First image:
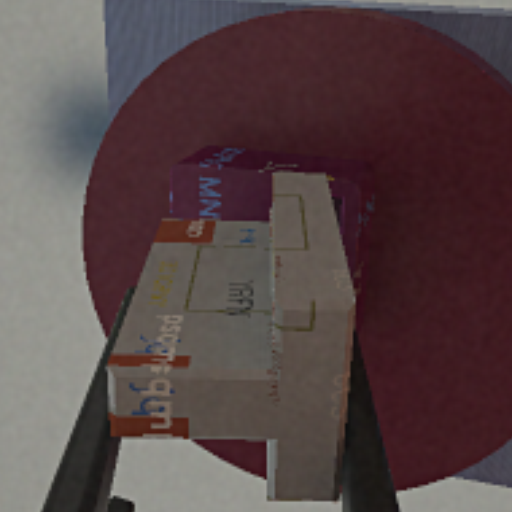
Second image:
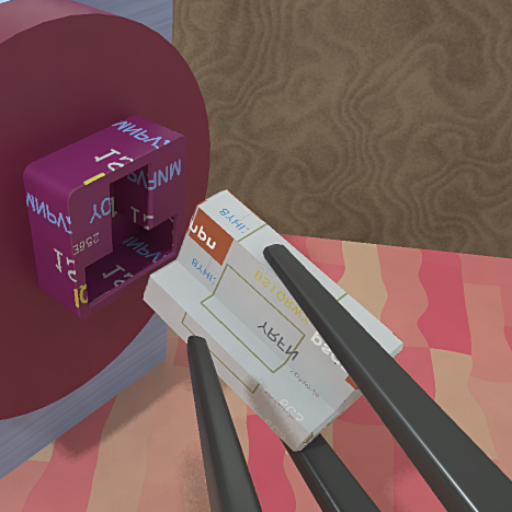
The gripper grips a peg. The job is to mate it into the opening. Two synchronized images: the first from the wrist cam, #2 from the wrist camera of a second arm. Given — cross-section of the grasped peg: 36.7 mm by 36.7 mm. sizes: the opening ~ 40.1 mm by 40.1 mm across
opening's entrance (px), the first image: (260, 265)
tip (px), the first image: (242, 245)
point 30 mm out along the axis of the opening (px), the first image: (221, 311)
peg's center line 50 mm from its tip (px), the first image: (233, 349)
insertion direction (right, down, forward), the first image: [0.25, -0.35, 0.90]
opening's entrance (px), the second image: (132, 229)
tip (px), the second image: (193, 236)
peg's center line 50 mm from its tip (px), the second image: (311, 345)
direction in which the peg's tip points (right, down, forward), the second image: [-0.65, -0.67, 0.35]
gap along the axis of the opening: 16.3 mm
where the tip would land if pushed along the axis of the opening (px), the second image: (157, 216)
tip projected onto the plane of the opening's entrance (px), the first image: (262, 224)

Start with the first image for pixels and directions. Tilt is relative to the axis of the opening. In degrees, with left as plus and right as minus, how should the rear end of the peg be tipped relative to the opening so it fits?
+16°

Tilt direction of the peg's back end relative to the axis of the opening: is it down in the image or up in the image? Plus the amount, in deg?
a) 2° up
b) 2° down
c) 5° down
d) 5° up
b

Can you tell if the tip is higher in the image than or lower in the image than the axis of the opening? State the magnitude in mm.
higher, 11.2 mm

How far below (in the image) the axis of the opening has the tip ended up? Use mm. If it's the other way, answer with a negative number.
-11.2

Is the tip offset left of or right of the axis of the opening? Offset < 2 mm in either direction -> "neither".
neither

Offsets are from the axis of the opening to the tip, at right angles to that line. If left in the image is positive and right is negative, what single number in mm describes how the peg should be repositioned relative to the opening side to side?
+0.8 mm

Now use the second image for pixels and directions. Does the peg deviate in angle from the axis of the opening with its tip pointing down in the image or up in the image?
up

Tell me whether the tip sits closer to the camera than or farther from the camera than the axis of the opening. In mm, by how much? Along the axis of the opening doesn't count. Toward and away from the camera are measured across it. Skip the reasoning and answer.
farther, 8.2 mm

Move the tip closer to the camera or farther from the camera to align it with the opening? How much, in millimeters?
closer, 8.2 mm
